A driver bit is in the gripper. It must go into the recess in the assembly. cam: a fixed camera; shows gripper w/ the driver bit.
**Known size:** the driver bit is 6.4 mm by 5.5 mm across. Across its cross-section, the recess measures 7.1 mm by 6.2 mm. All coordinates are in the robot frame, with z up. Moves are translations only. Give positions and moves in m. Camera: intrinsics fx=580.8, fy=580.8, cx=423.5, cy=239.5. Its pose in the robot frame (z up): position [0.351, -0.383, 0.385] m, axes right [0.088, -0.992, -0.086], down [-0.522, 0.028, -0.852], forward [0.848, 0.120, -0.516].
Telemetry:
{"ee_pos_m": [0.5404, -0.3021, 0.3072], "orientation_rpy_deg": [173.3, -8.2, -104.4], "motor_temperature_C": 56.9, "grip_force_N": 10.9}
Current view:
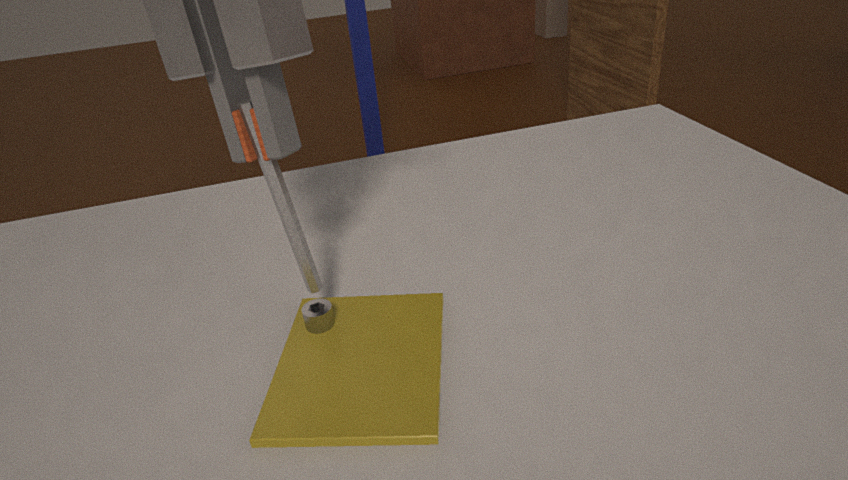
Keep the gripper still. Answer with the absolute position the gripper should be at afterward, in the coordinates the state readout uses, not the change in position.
[0.5404, -0.3021, 0.3072]

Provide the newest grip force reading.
10.9 N
